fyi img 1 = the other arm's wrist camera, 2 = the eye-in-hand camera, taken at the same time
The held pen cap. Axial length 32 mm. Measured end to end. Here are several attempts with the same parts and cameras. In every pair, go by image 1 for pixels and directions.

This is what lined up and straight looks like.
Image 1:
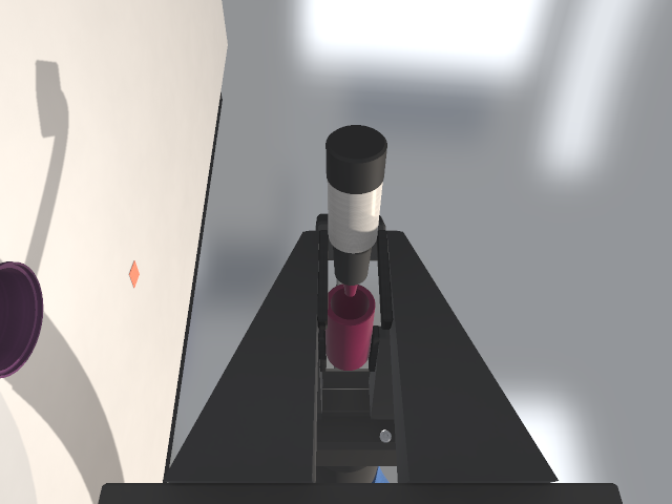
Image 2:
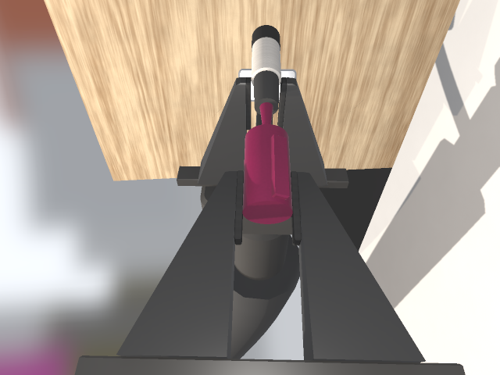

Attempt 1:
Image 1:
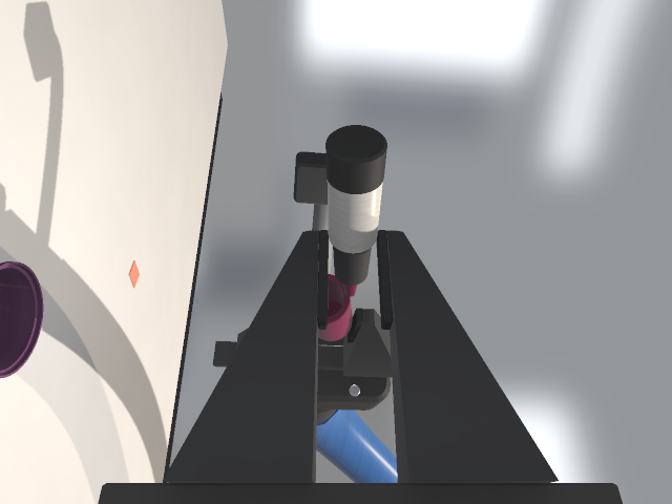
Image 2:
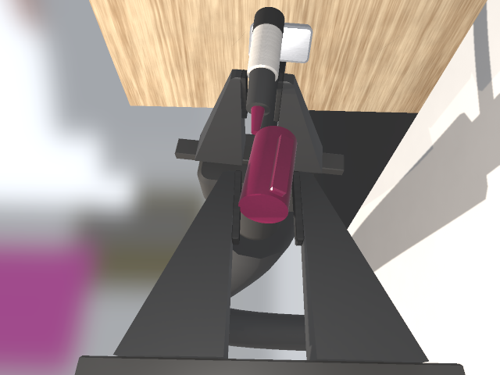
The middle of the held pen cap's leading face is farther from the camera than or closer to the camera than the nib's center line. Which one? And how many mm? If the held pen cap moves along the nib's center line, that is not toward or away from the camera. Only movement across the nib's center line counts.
closer, 0.2 mm
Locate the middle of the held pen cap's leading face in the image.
(324, 298)
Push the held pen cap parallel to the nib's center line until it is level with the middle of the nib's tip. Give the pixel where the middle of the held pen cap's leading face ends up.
(323, 292)
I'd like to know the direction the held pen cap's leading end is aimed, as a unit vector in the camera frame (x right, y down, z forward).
[-0.06, -0.35, -0.93]
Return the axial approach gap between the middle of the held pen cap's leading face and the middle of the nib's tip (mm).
2.8 mm

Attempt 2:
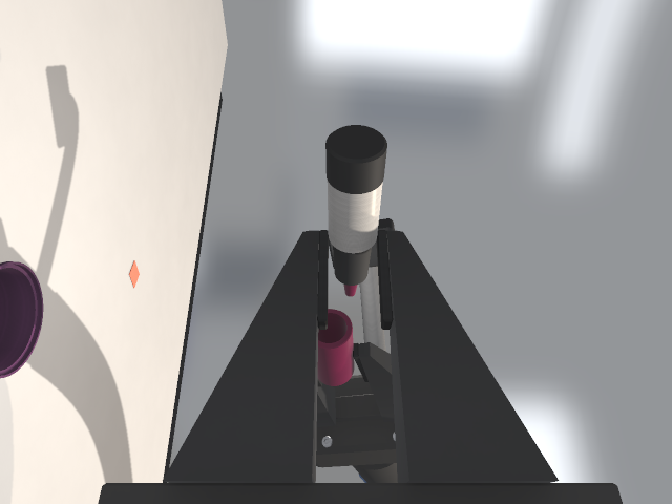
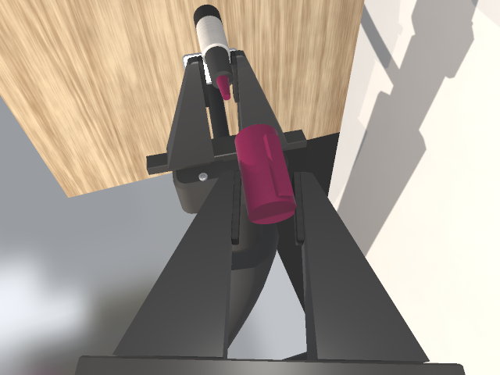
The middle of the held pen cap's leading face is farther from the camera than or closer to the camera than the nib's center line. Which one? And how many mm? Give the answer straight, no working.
farther, 2.4 mm
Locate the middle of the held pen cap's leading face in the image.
(329, 327)
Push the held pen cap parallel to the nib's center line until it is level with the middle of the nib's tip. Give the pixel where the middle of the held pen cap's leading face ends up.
(328, 285)
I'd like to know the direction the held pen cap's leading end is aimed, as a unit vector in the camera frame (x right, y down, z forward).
[-0.05, -0.64, -0.77]
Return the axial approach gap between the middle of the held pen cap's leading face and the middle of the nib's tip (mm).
25.5 mm

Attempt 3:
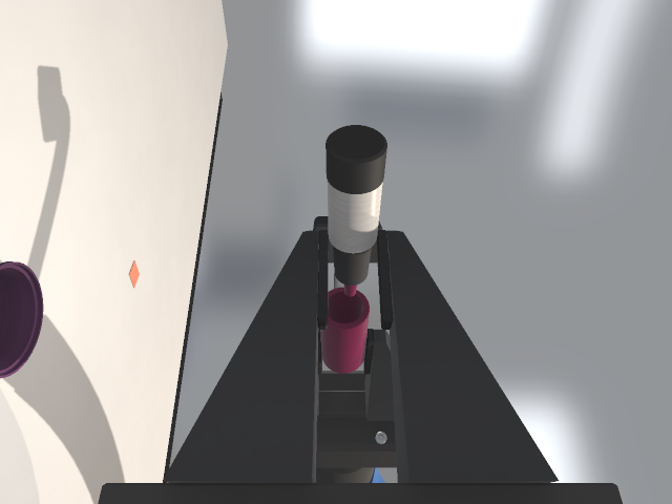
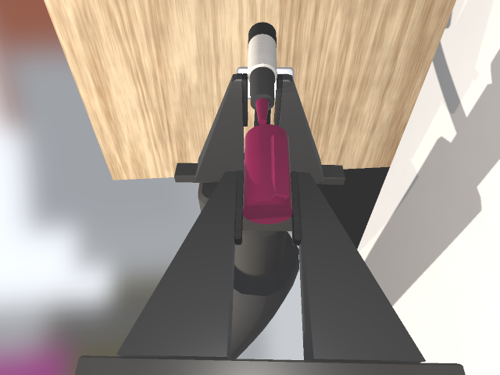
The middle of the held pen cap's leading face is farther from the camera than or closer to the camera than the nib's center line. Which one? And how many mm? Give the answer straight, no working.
0.0 mm
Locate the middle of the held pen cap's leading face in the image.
(344, 306)
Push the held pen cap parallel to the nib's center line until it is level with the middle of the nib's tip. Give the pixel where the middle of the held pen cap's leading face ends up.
(344, 292)
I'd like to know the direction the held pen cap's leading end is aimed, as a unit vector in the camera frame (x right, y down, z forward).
[0.00, -0.64, -0.76]
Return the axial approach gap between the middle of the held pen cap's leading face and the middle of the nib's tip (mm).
8.3 mm

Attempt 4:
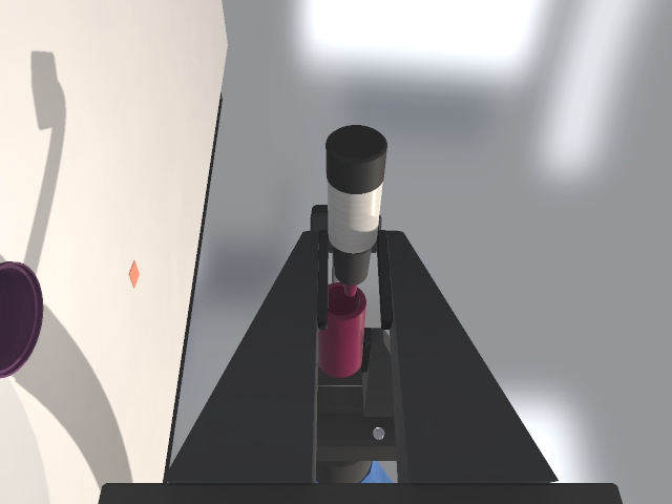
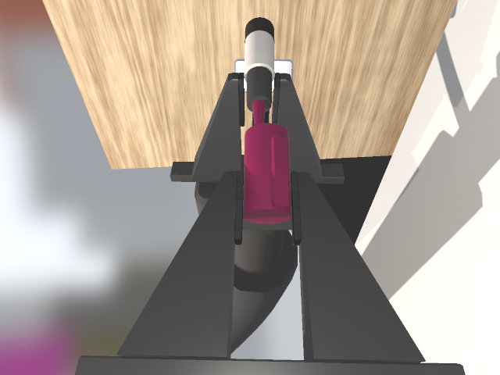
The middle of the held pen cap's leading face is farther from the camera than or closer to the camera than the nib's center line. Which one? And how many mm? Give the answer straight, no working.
0.0 mm
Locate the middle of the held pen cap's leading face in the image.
(340, 300)
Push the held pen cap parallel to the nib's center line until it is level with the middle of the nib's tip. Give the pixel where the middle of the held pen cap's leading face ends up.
(340, 292)
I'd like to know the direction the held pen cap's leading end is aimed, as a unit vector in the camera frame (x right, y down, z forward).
[0.00, -0.74, -0.68]
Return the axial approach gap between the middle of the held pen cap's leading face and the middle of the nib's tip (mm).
4.5 mm
